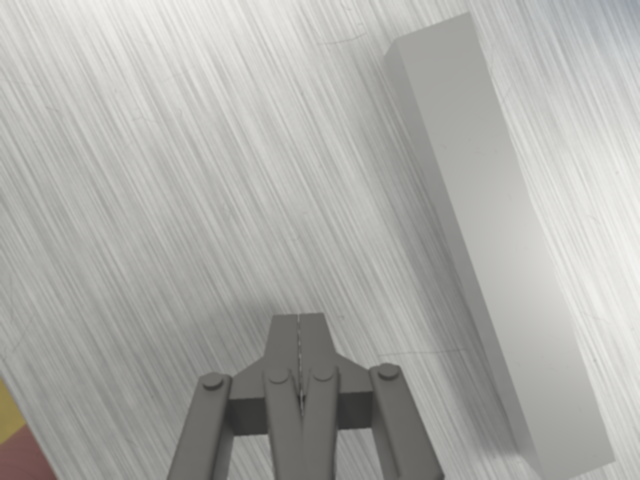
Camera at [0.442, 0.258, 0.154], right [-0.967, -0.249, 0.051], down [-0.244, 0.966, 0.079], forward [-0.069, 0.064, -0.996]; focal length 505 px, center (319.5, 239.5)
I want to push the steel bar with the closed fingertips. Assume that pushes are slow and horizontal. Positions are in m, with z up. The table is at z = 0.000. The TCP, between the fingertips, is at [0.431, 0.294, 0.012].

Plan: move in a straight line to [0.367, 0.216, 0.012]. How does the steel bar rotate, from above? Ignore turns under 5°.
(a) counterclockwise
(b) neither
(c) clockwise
c
